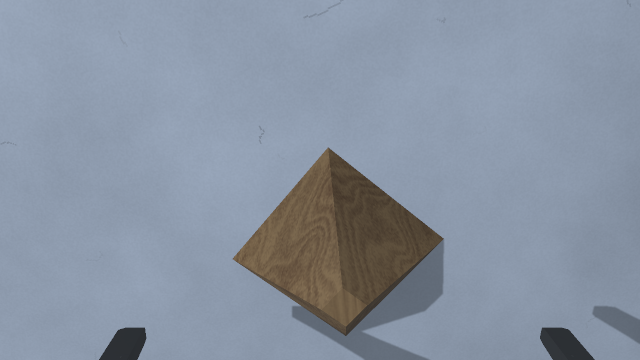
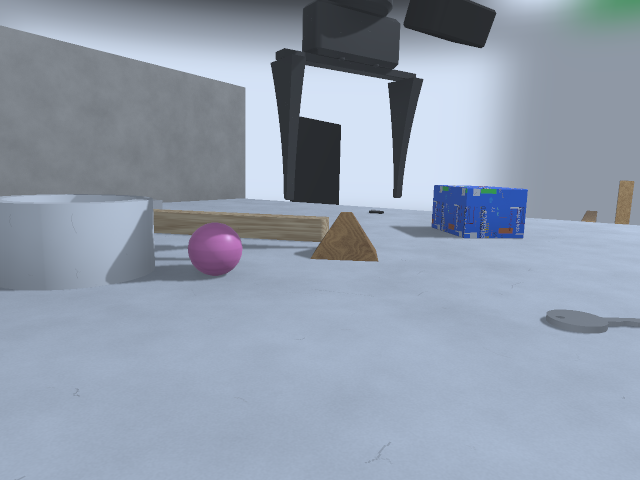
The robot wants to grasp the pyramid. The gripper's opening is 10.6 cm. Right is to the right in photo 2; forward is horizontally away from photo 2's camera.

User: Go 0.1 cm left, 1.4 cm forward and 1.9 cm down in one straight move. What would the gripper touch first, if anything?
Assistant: Nothing
